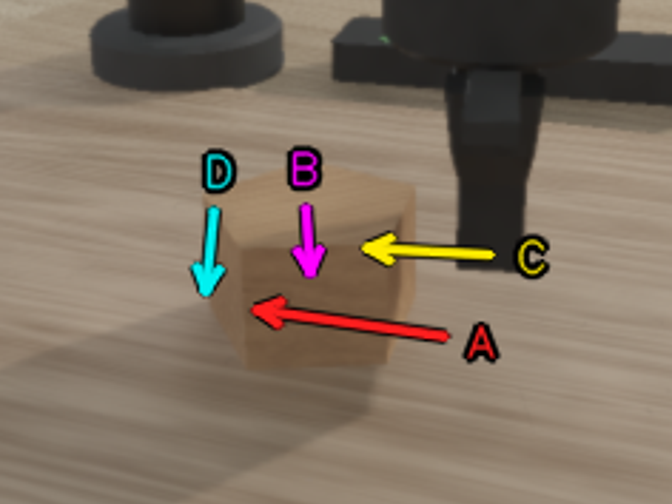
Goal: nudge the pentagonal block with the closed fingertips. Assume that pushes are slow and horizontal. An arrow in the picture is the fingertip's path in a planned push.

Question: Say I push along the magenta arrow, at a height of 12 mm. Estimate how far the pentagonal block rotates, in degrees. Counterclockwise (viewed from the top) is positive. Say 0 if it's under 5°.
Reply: 0
